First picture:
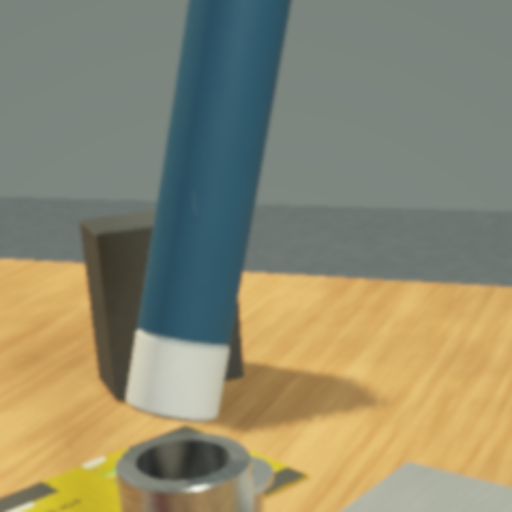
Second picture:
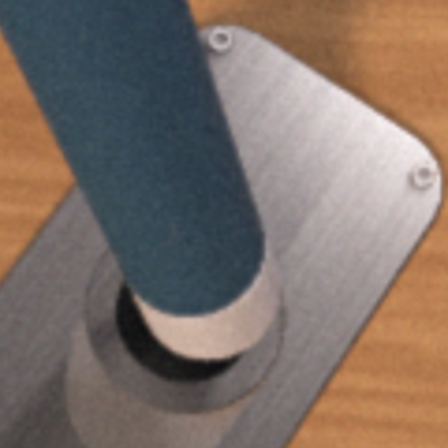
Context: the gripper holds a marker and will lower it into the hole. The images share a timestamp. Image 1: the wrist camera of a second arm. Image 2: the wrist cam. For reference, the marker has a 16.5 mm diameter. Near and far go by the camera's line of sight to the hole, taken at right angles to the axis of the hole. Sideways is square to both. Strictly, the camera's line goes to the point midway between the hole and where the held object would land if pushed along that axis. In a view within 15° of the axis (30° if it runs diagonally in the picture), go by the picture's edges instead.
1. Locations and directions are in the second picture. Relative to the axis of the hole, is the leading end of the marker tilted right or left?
Right
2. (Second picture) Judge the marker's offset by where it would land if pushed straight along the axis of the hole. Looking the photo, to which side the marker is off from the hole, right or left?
Right
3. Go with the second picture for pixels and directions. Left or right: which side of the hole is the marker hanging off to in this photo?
right
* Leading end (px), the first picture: [171, 412]
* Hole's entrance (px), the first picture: [182, 459]
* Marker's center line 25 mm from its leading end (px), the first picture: [194, 271]
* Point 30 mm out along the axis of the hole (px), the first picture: [168, 301]
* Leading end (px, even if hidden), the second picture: [212, 296]
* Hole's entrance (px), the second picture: [185, 313]
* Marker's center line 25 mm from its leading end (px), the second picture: [175, 207]
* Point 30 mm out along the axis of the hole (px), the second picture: [215, 247]
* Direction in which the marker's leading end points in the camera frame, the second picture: [0.22, 0.48, 0.85]
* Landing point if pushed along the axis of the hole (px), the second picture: [202, 316]
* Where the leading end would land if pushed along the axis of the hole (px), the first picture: [176, 463]
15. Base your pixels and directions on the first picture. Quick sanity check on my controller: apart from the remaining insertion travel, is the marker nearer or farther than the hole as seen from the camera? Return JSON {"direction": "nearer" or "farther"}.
{"direction": "nearer"}
